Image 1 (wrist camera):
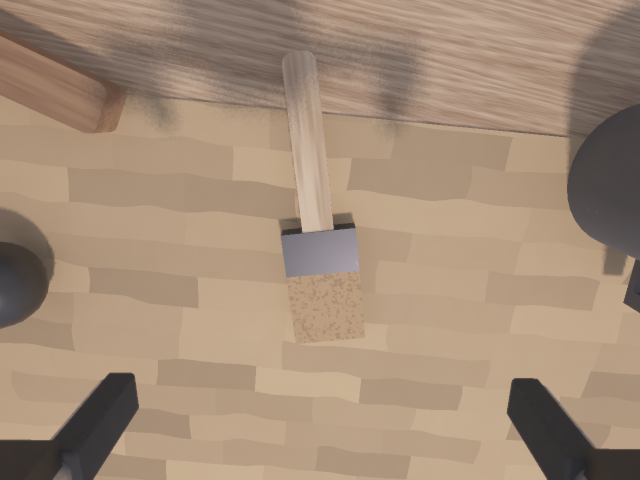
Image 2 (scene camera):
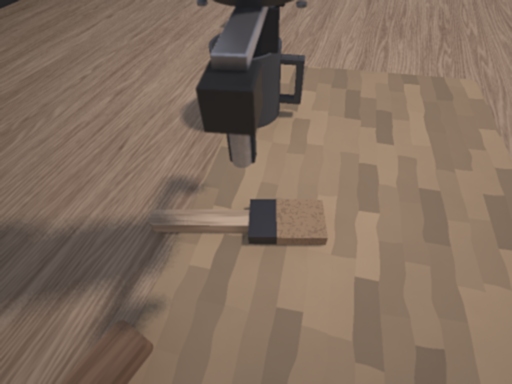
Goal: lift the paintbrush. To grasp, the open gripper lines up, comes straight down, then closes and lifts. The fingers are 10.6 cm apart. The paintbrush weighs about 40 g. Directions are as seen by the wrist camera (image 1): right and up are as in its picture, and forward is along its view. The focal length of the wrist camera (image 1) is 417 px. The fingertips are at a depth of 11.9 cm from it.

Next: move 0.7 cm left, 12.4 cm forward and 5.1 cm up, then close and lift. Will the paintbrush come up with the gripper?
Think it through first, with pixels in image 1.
Open fingertips: [217, 226] and [399, 228]
Their height above the table: 0.8 cm
Way in: clear.
The fingers overlap it by 0.5 cm from their tips.
Width at the pads: 4.3 cm
Once gripped, the pads press on it head-on.
Weight: about 40 g
Center of mass: [318, 233], 0.4 cm horizontally from the middle of where it's gripped
The pads can hold that.
Answer: Yes

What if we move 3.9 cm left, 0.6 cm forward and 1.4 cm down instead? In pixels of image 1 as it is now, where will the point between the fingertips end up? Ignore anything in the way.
[194, 431]

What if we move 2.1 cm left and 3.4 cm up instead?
[248, 274]
